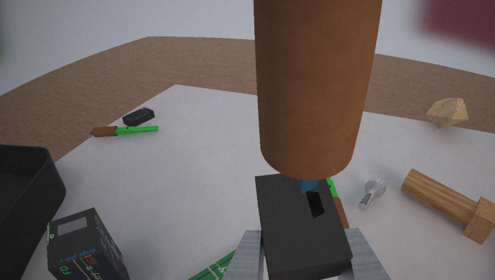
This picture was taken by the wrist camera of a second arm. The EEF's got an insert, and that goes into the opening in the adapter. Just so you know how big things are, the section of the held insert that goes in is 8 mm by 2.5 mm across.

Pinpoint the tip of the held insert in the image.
[303, 173]
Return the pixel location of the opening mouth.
[315, 203]
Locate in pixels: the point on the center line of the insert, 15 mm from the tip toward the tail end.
[311, 89]
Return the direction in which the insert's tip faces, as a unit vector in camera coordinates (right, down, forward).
[-0.01, 0.81, 0.58]
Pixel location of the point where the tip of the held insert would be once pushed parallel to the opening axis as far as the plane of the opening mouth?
[294, 244]
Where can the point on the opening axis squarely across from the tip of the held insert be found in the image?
[330, 124]
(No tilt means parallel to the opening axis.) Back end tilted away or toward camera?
away
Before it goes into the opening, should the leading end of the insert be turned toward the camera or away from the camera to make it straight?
away
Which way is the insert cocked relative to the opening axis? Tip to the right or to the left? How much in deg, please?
Right, 1 degree
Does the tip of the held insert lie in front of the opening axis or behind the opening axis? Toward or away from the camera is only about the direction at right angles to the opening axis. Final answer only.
In front
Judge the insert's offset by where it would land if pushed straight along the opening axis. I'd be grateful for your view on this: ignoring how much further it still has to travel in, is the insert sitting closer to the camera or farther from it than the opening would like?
closer
